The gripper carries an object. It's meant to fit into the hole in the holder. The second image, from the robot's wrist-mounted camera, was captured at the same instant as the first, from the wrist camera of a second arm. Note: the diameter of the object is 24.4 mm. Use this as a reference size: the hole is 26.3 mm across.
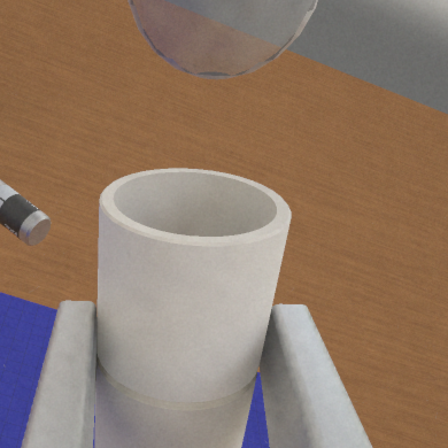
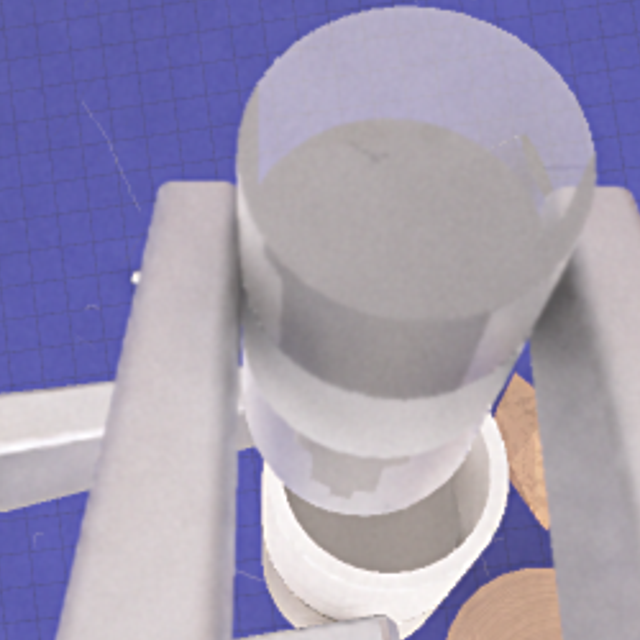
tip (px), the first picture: (213, 75)
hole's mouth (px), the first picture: (194, 200)
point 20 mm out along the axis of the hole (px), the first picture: (209, 68)
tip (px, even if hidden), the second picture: (354, 429)
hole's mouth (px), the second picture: (385, 467)
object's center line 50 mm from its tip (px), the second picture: (396, 241)
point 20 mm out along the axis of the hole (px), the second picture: (401, 423)
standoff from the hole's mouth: 20.2 mm
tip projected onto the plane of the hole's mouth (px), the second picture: (343, 473)
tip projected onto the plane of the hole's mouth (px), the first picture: (196, 214)
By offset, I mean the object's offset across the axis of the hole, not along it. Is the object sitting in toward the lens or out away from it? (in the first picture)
in
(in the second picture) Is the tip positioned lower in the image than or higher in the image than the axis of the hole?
lower
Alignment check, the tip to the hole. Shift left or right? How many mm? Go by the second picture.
right, 5.3 mm
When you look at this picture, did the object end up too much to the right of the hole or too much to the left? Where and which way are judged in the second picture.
left
